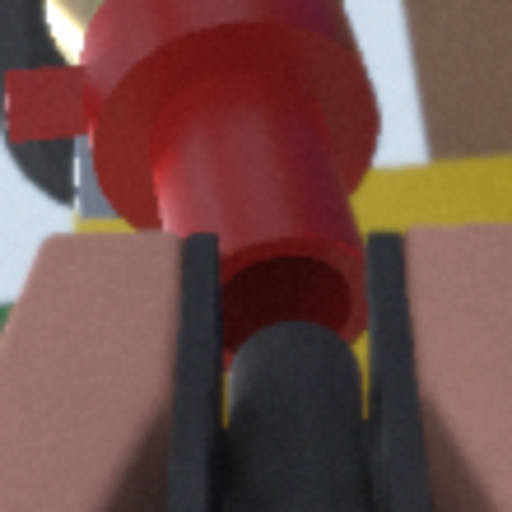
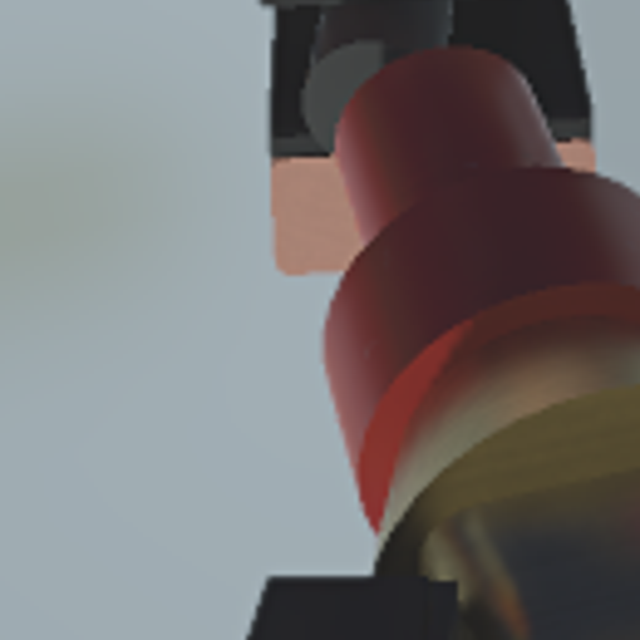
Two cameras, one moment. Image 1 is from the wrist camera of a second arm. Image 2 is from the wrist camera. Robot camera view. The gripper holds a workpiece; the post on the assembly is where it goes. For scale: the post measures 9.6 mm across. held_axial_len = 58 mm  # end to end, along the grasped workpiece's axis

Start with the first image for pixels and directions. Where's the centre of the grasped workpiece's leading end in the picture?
(281, 310)

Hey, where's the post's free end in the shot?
(296, 381)

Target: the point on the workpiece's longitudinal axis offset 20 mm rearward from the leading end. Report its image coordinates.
(238, 142)

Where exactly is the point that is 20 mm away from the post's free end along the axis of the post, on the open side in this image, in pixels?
(293, 260)

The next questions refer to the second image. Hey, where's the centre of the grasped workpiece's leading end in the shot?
(436, 129)

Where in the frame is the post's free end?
(371, 104)

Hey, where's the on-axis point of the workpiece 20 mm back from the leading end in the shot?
(506, 318)

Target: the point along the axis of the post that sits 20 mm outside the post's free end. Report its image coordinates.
(346, 251)

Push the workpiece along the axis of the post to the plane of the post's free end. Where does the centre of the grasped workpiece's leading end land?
(437, 114)

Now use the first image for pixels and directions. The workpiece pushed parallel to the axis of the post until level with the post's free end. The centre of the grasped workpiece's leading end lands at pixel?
(281, 324)

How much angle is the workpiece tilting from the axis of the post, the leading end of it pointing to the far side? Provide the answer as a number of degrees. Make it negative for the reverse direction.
16

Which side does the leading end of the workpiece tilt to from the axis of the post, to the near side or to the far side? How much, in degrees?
16 degrees to the far side

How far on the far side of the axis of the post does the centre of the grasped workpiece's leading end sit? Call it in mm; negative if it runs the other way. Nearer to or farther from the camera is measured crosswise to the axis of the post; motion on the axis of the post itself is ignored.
-5

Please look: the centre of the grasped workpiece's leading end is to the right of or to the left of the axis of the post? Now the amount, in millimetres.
1 mm left

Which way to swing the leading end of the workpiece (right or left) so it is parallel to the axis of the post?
left

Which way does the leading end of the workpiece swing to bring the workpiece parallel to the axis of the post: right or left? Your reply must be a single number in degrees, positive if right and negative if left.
-10
